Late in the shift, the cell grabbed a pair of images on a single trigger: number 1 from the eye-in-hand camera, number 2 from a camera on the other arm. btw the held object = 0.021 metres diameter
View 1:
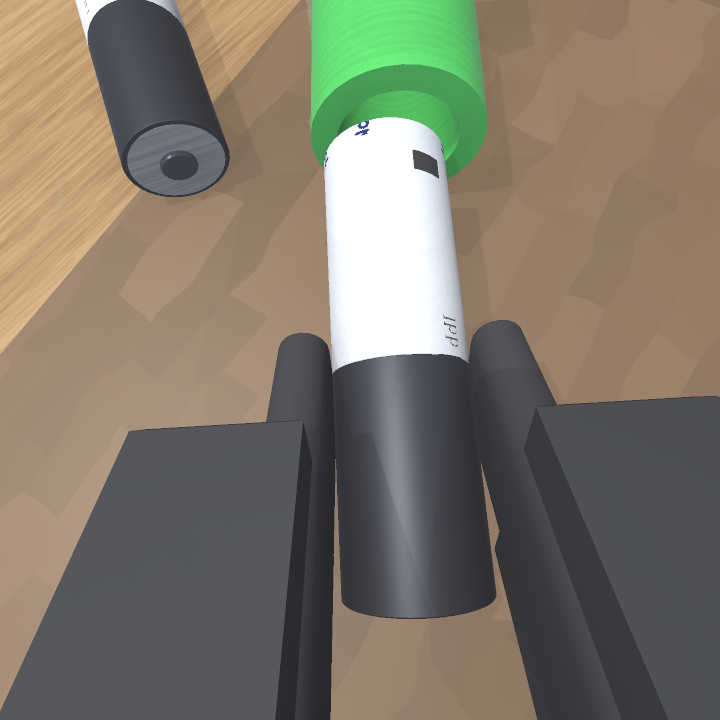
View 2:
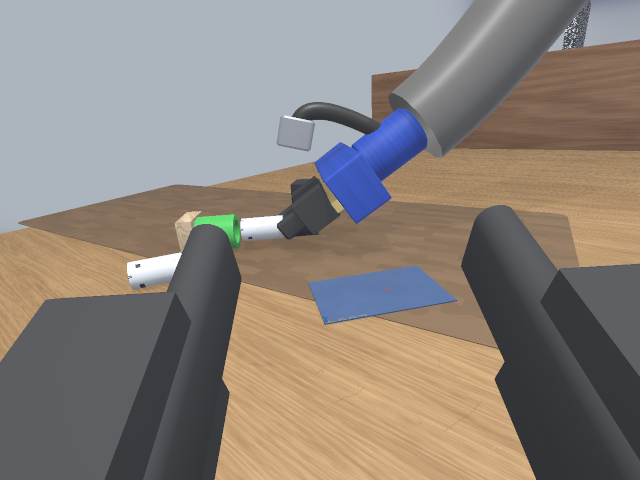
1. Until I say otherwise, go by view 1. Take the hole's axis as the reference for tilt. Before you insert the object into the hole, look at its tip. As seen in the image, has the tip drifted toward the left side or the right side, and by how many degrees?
The left side, 2 degrees
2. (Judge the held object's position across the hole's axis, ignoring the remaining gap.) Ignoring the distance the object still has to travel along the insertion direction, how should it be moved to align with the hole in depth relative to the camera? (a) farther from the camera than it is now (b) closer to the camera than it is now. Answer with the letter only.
a
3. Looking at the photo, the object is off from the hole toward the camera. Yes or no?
Yes
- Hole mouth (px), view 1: (397, 141)
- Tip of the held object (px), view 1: (383, 161)
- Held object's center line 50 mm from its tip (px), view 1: (406, 449)
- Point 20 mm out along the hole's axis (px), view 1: (402, 239)
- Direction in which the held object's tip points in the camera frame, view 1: [-0.05, -0.97, 0.25]
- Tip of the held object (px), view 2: (242, 230)
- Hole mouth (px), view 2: (237, 231)
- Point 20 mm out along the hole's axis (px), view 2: (258, 229)
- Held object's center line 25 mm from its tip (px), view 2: (269, 227)
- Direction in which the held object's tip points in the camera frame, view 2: [-0.99, 0.09, -0.06]
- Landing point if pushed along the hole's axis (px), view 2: (236, 230)
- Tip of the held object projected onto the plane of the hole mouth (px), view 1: (382, 134)
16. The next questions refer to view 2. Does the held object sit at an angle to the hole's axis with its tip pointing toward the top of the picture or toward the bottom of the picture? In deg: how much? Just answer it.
Down, 1°
